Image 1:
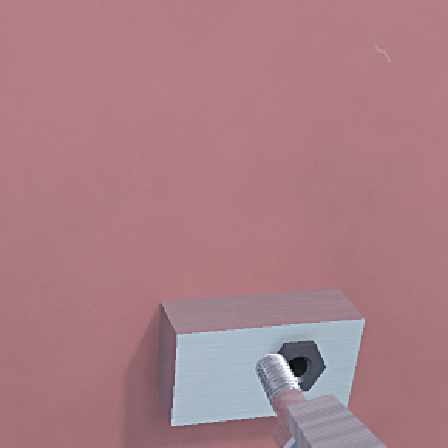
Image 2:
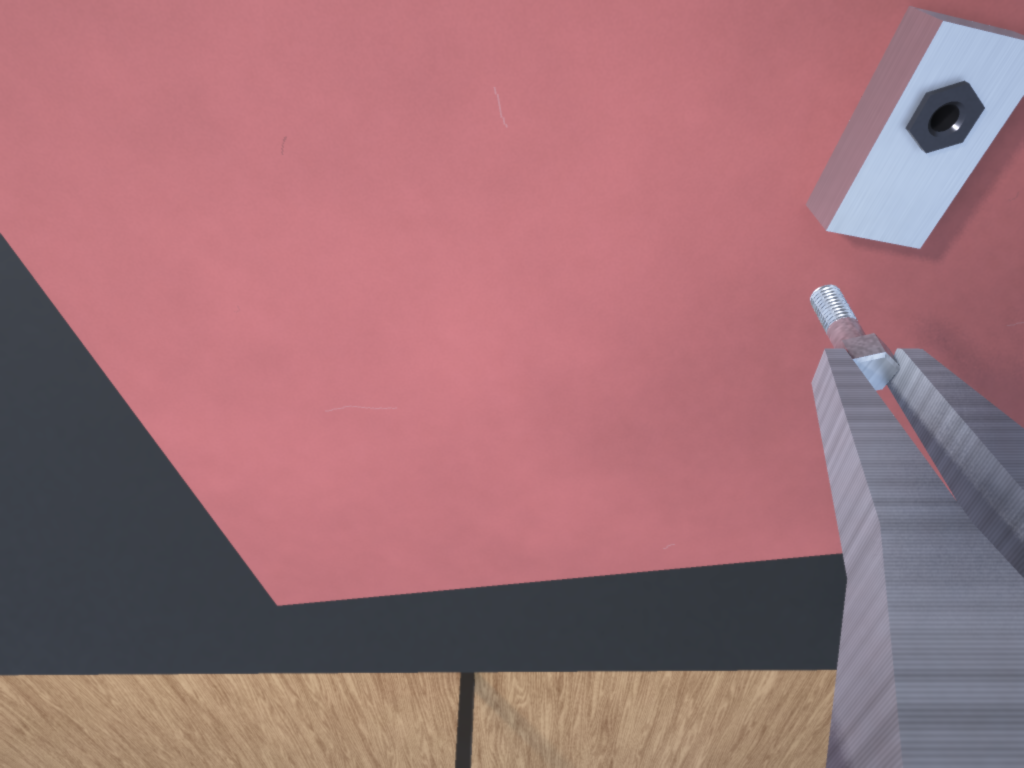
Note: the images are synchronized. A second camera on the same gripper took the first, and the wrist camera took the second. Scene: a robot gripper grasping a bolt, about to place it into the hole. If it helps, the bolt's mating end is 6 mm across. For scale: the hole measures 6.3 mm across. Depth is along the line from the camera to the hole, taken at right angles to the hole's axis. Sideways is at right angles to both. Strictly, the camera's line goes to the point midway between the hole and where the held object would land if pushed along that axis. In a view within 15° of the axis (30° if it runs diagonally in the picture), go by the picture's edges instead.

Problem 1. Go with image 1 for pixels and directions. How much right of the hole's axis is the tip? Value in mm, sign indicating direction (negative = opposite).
-4.5
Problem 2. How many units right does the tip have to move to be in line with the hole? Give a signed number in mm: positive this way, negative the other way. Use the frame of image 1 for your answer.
4.5
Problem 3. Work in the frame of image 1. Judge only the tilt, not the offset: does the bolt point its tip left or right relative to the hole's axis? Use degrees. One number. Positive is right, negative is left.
3
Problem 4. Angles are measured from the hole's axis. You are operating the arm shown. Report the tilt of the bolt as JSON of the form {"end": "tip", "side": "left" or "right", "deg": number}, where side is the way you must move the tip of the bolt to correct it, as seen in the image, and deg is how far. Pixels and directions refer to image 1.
{"end": "tip", "side": "left", "deg": 3}
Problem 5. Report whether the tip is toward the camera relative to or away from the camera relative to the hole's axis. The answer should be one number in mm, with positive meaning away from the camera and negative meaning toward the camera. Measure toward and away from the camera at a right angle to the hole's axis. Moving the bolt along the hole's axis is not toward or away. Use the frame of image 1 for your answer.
-42.7
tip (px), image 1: [270, 365]
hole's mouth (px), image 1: [298, 369]
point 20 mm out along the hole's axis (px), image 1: [328, 419]
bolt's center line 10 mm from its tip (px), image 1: [287, 399]
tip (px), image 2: [824, 295]
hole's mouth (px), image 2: [946, 119]
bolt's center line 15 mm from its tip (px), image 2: [851, 343]
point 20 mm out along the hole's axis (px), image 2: [995, 152]
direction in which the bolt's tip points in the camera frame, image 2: [0.01, -0.70, 0.72]
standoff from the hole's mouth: 42.5 mm
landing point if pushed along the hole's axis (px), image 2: [763, 204]
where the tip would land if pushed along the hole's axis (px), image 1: [202, 258]
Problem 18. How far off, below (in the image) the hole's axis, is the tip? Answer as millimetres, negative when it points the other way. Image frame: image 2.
39.2
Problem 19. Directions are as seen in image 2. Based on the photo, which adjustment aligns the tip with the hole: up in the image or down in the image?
up
